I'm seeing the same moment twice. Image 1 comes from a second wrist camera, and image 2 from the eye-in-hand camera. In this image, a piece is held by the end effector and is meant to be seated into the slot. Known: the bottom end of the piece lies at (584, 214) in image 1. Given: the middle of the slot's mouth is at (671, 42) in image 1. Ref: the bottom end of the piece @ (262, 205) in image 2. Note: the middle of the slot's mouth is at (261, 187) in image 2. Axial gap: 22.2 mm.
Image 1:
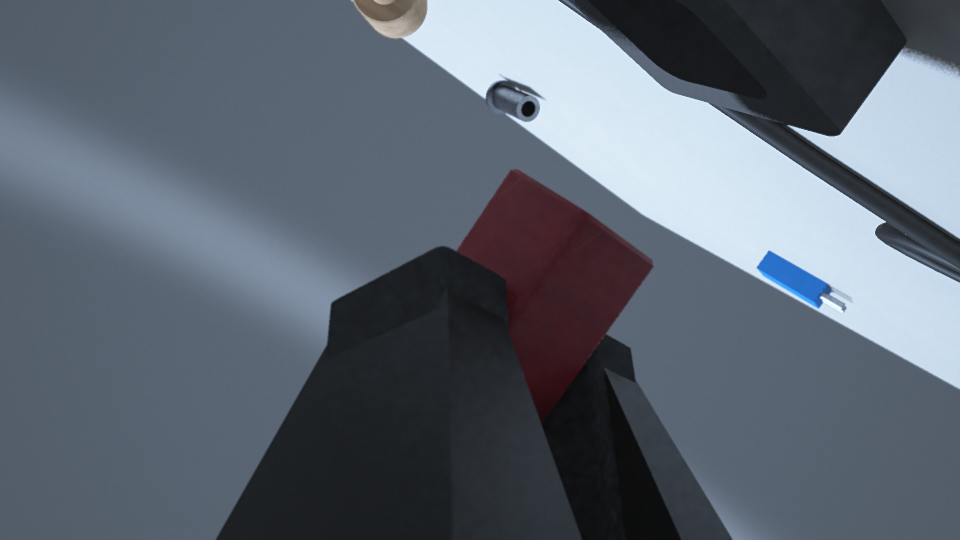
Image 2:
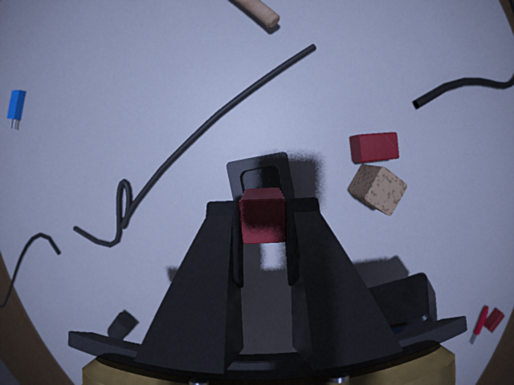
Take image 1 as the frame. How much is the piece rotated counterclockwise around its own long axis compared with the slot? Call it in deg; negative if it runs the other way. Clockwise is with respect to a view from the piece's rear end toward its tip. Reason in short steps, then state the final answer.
Across its tip, its midline runs from (549, 192) to (623, 238)
Matched to the slot, that would run from (554, 196) to (618, 234)
So it's rolled about 8° clockwise
Answer: -8
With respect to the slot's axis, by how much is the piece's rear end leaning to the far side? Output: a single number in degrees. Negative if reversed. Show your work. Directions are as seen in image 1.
If it were straight, the piece would be seen about 89° from end-on
It's seen about 88° from end-on
Its rear end leans 89 - 88 = 1° to the near side, so its tip points to the far side
Answer: -1
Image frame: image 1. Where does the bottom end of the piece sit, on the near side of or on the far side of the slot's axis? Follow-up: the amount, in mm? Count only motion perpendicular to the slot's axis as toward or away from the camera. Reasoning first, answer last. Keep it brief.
Tip at (584, 214), slot at (671, 42)
Gap along the axis ≈ 22.2 mm
Pushed straight in, it lands at (697, 46)
Its miss has a component of 10.2 px to the near side
Scale that way ≈ 2.7 px/mm
Offset = 10.2 / 2.7 = 3.8 mm
Answer: 3.8 mm to the near side
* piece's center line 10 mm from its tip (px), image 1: (535, 285)
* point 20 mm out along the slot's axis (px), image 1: (574, 186)
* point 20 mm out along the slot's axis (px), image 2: (260, 193)
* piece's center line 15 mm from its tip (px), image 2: (263, 214)
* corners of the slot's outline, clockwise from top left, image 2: (238, 171), (277, 164), (284, 202), (246, 209)
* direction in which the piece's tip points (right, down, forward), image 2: [0.01, -0.16, 0.99]
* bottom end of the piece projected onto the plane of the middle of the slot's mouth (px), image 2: (263, 196)
